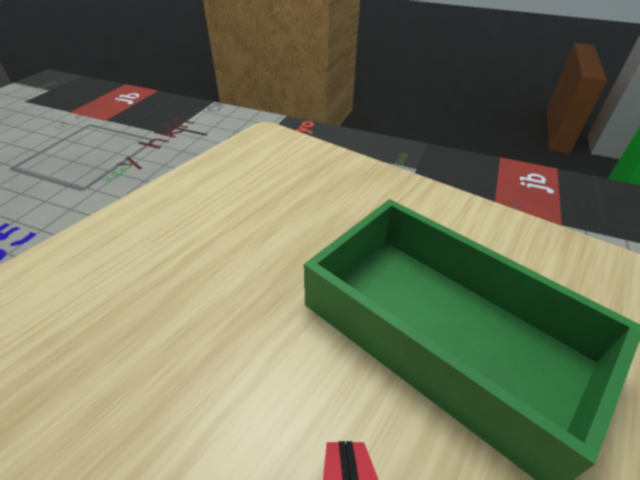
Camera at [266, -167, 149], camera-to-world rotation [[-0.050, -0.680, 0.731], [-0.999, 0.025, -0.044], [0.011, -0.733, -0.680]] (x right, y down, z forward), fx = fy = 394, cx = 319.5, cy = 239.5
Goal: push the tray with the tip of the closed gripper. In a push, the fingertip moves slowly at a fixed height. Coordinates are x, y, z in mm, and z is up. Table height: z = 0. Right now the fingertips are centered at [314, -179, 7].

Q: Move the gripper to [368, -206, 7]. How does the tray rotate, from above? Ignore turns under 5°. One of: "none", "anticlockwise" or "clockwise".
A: clockwise
